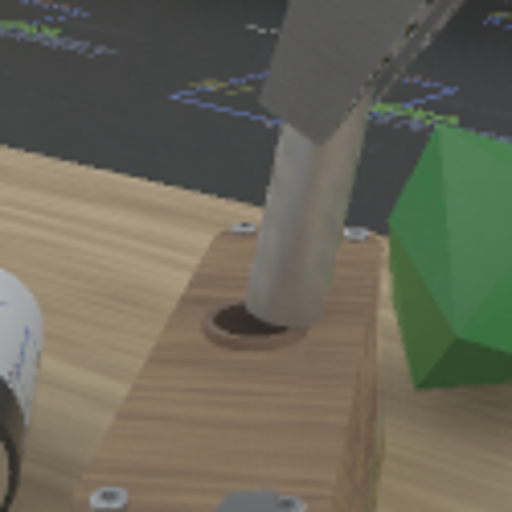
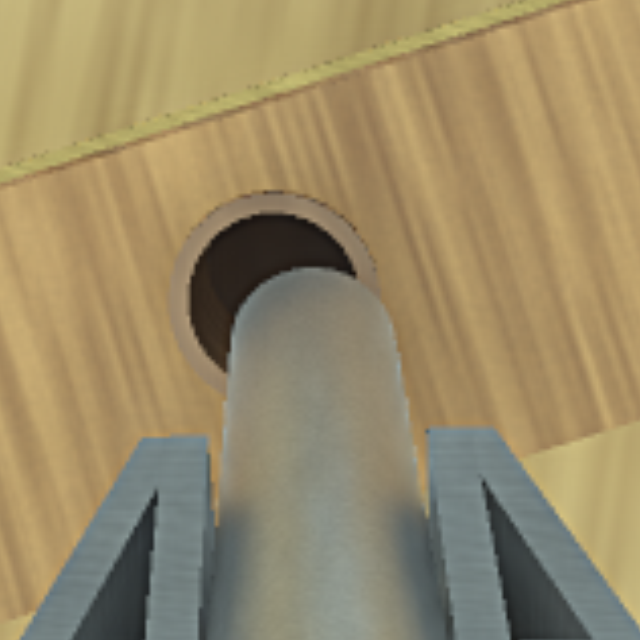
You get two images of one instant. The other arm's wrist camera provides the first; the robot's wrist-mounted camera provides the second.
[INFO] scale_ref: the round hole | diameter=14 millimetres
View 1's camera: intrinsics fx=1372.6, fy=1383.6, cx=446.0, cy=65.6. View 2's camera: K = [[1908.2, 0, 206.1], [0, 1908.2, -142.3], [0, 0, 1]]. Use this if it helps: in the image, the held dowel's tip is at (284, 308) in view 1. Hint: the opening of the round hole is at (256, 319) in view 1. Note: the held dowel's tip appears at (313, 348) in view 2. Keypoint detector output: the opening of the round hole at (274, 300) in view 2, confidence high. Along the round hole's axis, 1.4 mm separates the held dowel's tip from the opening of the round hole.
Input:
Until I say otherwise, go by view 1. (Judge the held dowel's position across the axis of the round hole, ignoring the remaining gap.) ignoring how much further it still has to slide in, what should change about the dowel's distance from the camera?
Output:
make it closer
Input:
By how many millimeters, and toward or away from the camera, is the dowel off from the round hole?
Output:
1.3 mm away from the camera.
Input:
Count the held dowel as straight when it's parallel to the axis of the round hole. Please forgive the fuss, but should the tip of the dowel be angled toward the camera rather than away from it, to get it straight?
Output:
Yes
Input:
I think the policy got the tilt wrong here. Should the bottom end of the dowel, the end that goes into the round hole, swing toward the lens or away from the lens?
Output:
toward
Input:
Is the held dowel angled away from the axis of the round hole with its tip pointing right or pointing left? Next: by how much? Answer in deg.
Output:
left, 10.1 degrees
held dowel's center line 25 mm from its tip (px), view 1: (314, 169)
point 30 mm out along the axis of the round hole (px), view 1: (259, 143)
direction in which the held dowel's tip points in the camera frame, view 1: [-0.23, 0.94, 0.26]
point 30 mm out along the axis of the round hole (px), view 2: (266, 358)
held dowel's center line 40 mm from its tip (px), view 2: (323, 580)
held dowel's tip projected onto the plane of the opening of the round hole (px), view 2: (313, 345)
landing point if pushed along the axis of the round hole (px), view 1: (284, 315)
